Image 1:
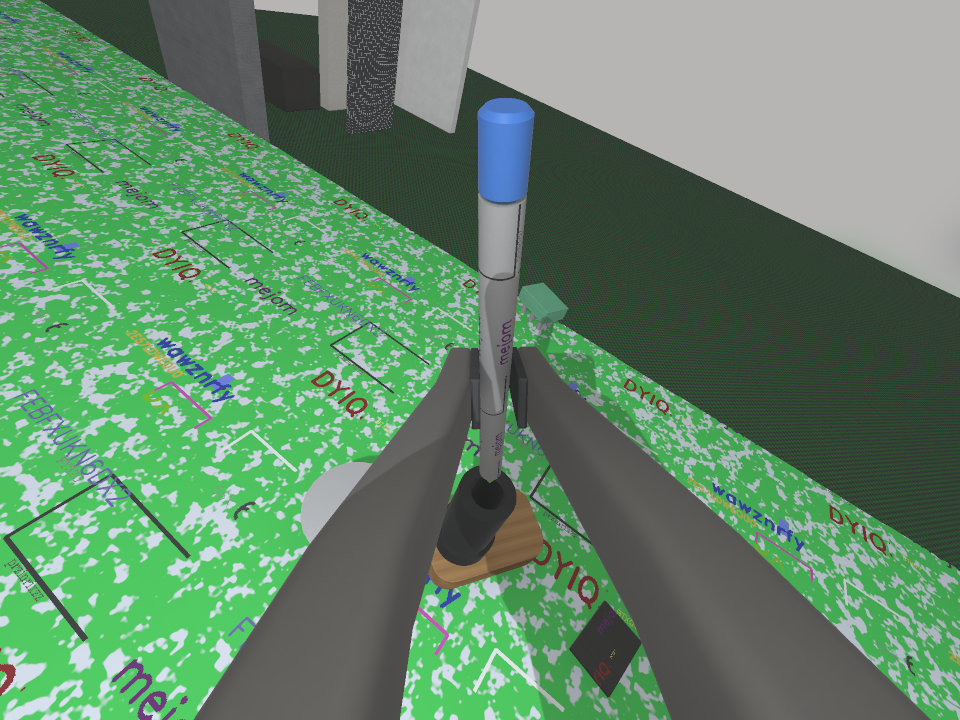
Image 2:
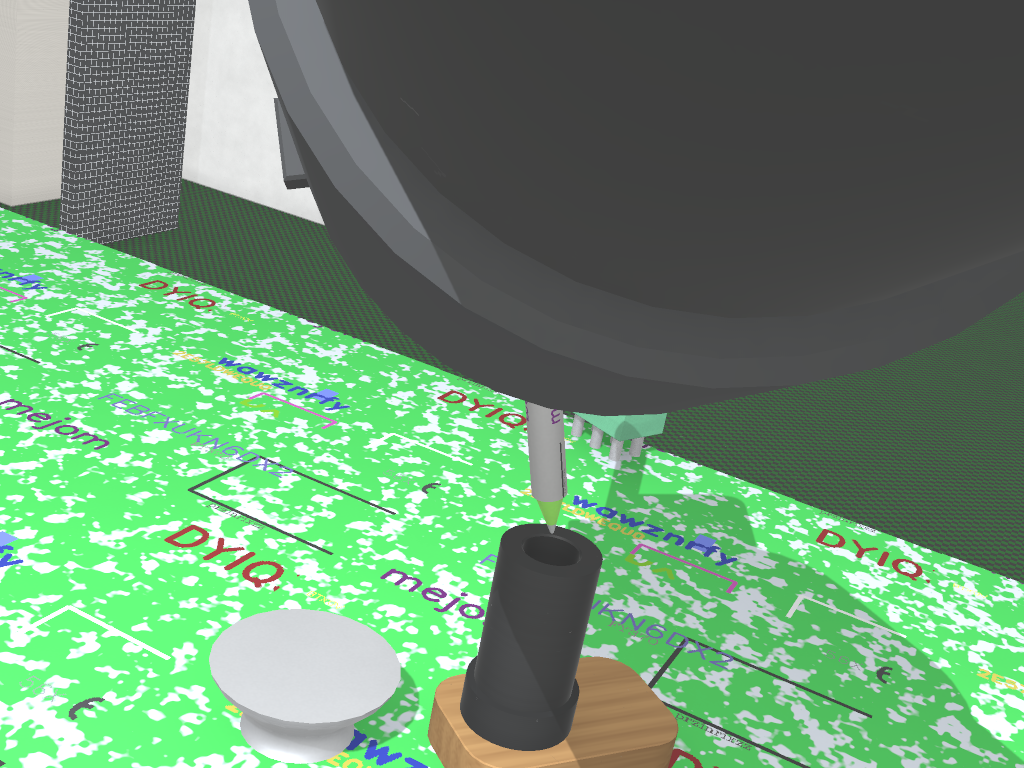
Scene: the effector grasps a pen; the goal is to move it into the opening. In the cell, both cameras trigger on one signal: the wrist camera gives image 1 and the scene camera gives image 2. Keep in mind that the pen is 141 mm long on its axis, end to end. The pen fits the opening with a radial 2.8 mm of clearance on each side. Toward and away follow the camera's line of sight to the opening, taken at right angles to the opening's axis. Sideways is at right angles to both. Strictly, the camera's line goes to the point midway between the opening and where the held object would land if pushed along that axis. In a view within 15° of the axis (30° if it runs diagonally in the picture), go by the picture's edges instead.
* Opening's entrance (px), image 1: [488, 492]
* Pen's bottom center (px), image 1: [489, 482]
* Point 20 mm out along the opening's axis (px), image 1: [501, 469]
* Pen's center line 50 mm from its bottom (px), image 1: [492, 420]
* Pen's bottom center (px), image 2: [552, 532]
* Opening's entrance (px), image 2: [551, 549]
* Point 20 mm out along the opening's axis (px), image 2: [567, 477]
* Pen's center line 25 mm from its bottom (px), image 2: [546, 444]
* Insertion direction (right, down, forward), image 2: [-0.18, 0.91, 0.37]
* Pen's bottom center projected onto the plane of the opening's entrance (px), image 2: [549, 542]
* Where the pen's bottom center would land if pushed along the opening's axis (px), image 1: [488, 485]

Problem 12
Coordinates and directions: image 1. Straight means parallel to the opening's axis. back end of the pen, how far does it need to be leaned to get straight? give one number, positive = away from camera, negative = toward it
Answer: +11°

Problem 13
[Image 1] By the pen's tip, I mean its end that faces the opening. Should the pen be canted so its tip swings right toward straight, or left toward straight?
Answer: Left

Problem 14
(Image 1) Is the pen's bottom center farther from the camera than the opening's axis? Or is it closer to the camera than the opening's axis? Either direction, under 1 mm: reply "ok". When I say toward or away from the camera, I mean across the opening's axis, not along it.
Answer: Farther

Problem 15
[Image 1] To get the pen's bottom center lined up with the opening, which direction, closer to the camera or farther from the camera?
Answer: Closer

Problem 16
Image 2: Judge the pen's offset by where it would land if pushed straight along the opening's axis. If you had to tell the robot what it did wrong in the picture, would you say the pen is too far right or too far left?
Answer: I'd say it's too far left.

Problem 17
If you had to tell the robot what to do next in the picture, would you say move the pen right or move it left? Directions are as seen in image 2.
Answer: I'd say move it right.

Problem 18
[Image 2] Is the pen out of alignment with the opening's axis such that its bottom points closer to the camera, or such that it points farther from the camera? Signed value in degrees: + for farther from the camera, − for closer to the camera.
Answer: 8

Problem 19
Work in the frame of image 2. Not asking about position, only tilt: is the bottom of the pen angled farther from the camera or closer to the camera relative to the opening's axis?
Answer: Farther
